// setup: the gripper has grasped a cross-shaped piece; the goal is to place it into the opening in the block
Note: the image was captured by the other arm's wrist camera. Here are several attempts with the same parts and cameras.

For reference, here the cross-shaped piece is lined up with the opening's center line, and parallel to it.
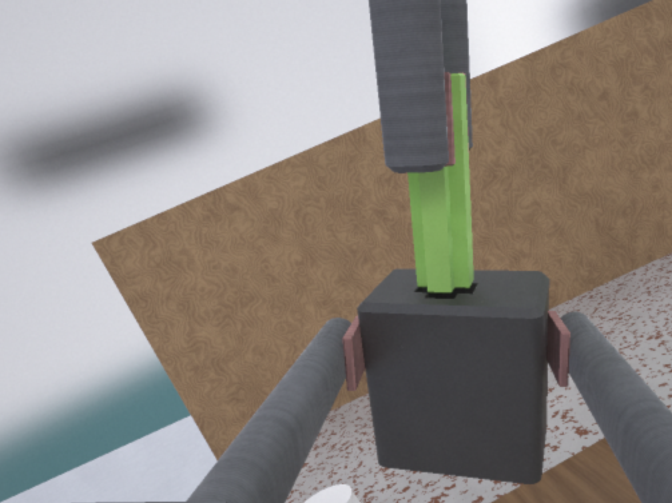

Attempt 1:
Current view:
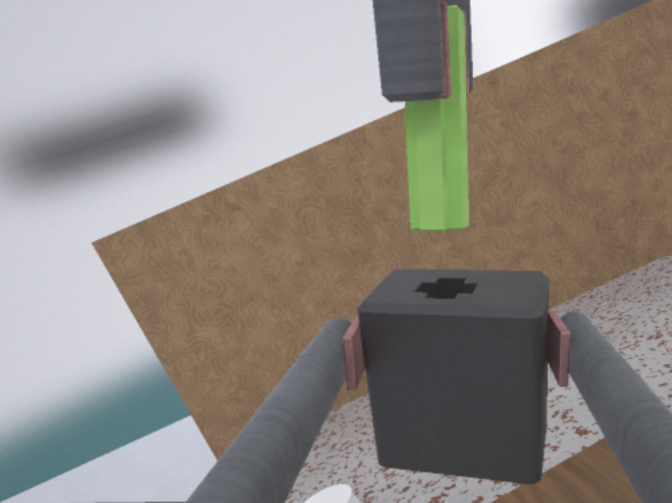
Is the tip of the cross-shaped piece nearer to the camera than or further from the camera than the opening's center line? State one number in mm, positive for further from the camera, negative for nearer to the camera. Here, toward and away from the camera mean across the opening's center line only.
2.2
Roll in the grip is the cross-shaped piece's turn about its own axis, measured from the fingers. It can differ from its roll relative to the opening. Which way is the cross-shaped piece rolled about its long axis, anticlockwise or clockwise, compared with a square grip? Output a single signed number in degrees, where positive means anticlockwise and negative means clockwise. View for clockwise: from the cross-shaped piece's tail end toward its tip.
0.1
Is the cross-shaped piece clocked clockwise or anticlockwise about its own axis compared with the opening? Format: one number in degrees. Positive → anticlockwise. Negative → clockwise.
-1.8
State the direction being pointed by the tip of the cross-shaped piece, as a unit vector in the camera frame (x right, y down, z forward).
[0.04, 0.97, 0.24]
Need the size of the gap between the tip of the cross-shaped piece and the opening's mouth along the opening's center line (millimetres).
15.7 mm

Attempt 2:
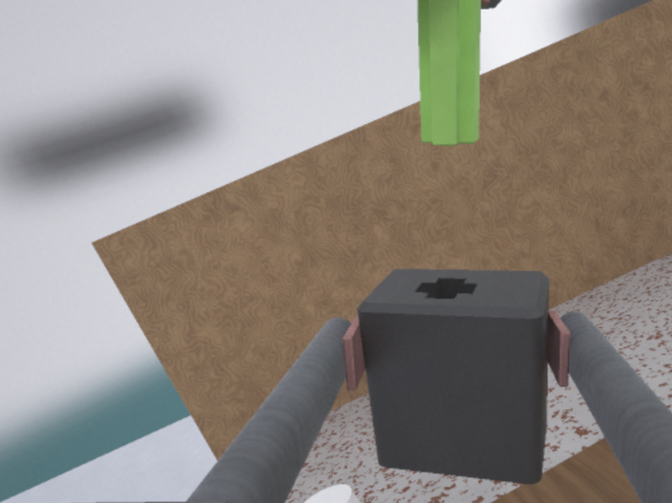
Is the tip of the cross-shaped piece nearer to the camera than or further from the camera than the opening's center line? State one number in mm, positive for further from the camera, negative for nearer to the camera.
12.5
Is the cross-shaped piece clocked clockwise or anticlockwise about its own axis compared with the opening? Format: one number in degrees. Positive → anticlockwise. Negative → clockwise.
-0.4
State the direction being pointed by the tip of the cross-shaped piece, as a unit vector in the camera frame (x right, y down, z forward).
[0.02, 0.90, 0.44]
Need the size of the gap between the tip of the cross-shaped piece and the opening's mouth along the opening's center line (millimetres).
36.5 mm

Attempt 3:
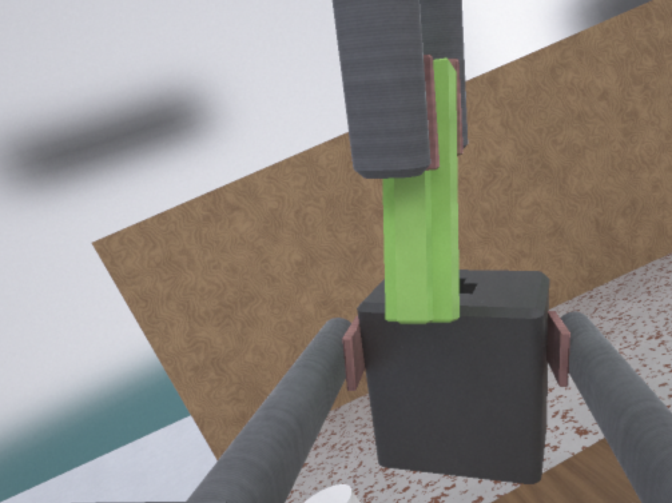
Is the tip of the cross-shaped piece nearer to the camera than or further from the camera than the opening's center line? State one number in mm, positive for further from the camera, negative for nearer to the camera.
-33.2
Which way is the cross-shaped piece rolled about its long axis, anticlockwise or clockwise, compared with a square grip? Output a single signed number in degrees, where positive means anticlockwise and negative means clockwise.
0.5
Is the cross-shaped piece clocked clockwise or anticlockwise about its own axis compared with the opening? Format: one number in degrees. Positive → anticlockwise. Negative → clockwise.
-0.8
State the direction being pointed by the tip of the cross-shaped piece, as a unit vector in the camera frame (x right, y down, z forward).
[0.02, 1.00, 0.06]
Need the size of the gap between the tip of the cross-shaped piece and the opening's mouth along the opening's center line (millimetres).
5.3 mm

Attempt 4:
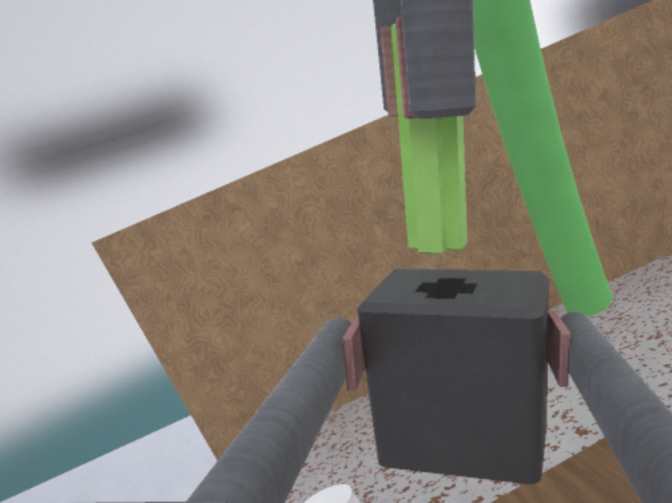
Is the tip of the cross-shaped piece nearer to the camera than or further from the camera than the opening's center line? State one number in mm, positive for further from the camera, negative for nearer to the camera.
-1.0
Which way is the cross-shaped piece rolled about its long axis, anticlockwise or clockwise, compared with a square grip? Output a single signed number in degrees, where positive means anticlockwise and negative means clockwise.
-31.7
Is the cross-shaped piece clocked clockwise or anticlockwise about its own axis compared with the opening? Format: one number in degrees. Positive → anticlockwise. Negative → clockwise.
-1.1
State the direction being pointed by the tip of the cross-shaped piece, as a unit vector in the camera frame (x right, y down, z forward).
[0.06, 0.92, 0.38]
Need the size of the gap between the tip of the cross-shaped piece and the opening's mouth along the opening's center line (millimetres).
11.8 mm
